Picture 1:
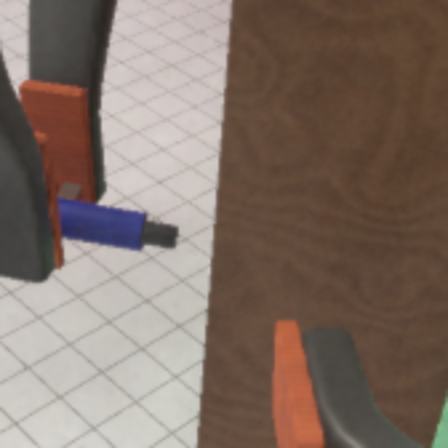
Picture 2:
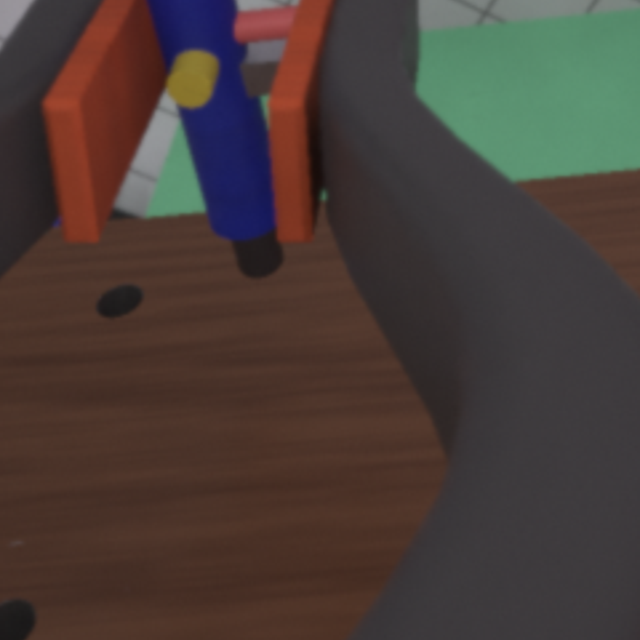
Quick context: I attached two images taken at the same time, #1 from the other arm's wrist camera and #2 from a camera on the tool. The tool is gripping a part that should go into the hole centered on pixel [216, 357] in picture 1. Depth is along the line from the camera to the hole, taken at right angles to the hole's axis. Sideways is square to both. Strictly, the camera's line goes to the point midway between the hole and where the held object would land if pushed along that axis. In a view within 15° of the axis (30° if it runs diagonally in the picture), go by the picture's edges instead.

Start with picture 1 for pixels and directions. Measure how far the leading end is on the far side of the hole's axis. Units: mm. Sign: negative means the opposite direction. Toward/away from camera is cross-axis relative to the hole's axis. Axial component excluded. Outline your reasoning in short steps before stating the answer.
Picture 1: leading end at (176, 237), hole at (216, 357)
Picture 2: leading end at (261, 262), hole at (119, 300)
Let g be the gap along the axis, d the offset away from picture 1's camera, and s the offset downward in picture 1
s ≈ -18.0 mm
In picture 1 it looks 9.9 mm out along the axis: 1.0 g - 0.08 d = 9.9
In picture 2 it looks 11.9 mm across the axis (right is positive): 0.96 d - 0.28 s = 11.9
Solving: g = 10.5 mm, d = 7.1 mm
=> 7.1
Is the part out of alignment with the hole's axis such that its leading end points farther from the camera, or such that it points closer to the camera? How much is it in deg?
0 deg
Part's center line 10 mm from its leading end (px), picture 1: (117, 227)
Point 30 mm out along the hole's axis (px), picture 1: (32, 326)
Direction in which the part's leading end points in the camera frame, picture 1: [0.98, 0.17, -0.11]
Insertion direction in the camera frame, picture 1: [0.98, 0.16, -0.11]
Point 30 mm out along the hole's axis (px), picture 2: (34, 37)
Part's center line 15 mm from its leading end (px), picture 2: (224, 122)
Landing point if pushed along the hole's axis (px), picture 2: (284, 351)
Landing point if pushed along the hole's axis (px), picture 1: (238, 247)
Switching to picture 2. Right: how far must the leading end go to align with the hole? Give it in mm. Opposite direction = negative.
-12.7
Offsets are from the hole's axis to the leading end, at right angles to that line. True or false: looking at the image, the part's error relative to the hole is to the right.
True
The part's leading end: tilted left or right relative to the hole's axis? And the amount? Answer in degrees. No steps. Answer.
0 deg
